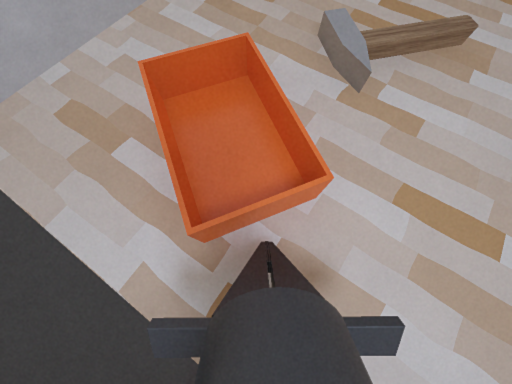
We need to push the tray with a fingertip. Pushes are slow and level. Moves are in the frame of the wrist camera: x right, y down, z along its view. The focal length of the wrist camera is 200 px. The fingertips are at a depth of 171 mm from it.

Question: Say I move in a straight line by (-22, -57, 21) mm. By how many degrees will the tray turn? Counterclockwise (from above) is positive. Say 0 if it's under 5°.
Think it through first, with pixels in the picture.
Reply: The push goes from (266, 245) to (242, 180).
In the picture, it goes mostly up.
The center of mass is at (228, 135). Projected to the push's height, it's at (229, 140).
The push's line passes through the center of mass.
Pushing up, through the center of mass, slides it with almost no turn.
Answer: 0
